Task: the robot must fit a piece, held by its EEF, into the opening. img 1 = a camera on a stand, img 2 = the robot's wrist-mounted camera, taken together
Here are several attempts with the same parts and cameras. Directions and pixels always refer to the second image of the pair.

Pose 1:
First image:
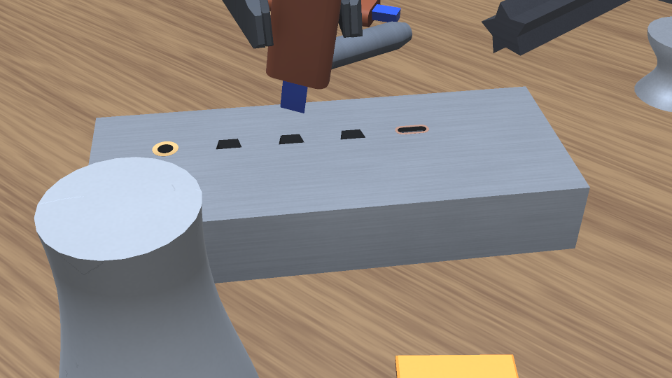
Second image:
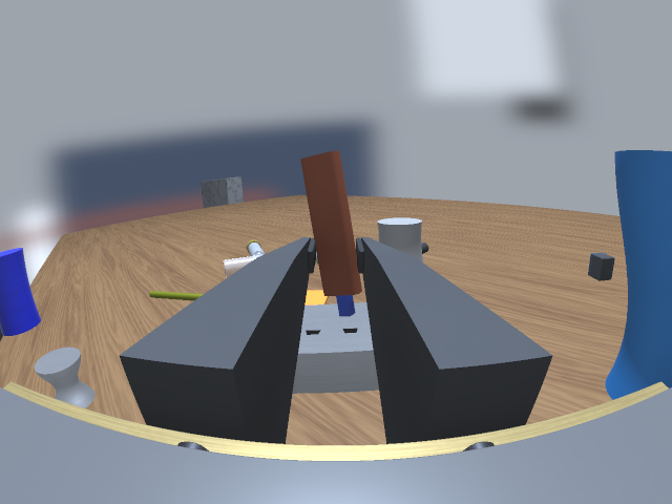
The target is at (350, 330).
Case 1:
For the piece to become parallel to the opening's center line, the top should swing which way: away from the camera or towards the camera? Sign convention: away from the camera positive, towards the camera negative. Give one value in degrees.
-6
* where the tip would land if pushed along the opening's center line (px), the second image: (347, 333)

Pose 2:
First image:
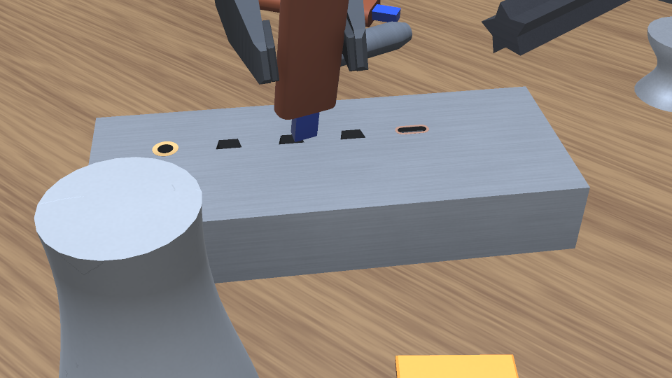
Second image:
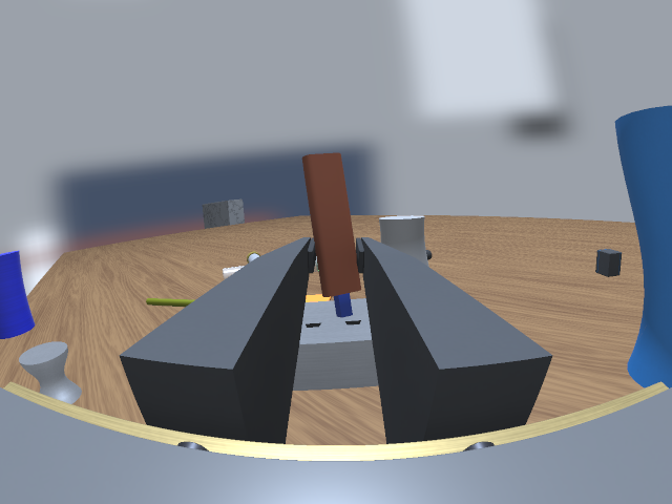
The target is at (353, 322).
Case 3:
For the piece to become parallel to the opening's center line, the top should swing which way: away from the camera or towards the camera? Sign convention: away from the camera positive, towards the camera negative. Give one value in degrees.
-8
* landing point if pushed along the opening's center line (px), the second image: (346, 321)

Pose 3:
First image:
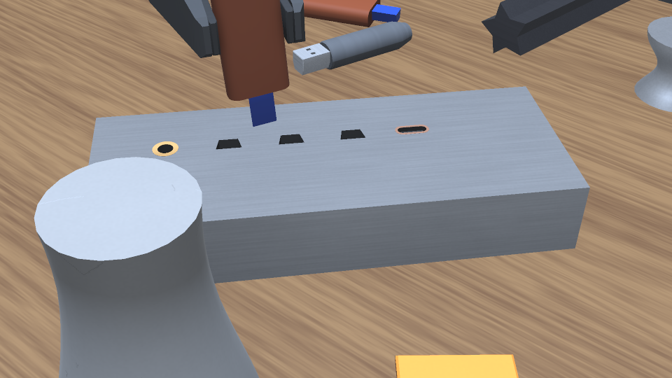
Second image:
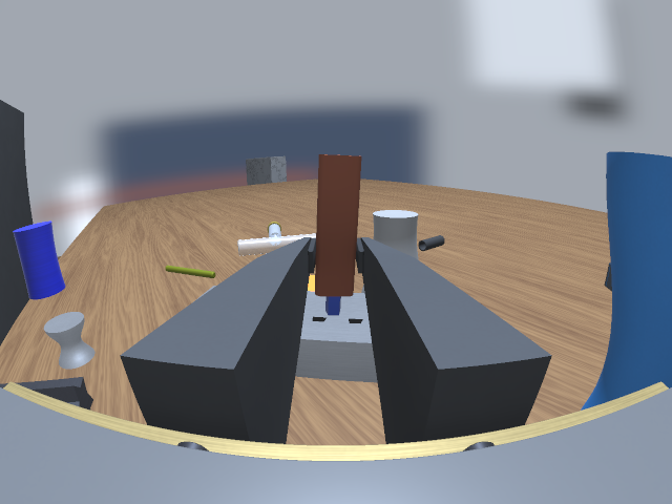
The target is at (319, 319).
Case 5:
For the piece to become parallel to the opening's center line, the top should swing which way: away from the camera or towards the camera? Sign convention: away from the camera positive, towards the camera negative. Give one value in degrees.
1
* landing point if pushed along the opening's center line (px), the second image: (333, 323)

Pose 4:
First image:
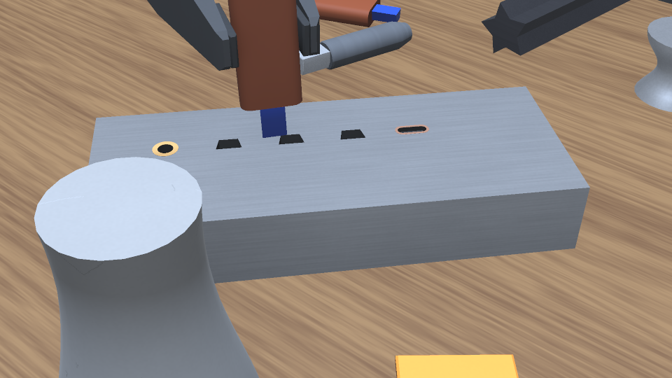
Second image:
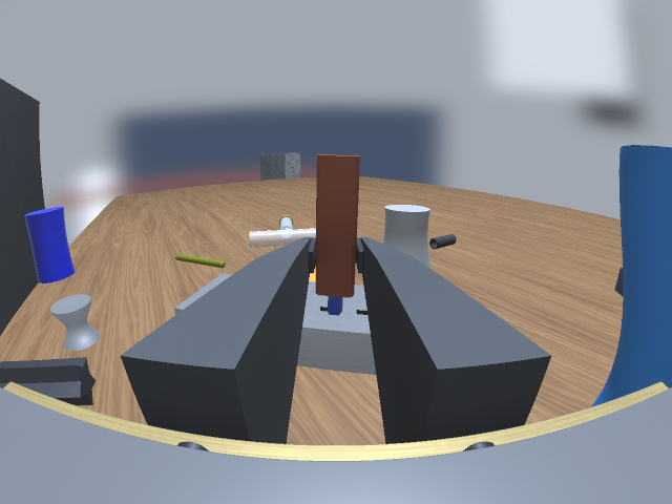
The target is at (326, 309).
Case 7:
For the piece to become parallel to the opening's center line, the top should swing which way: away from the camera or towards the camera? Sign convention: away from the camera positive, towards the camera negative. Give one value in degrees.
2
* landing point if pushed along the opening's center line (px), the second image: (334, 313)
